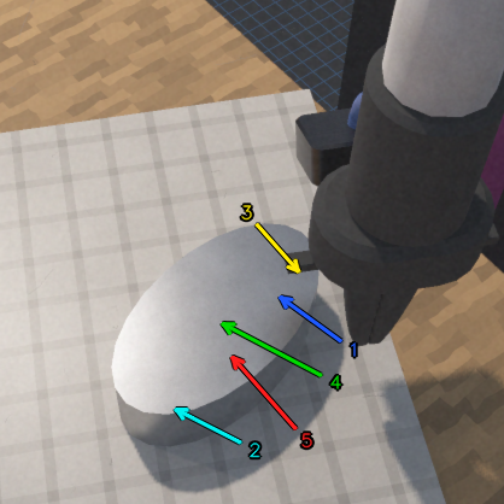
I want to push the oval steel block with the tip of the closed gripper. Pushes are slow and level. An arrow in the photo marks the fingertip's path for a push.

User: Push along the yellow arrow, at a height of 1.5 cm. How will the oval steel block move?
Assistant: It slides, and turns clockwise by about 15° (seen from above).
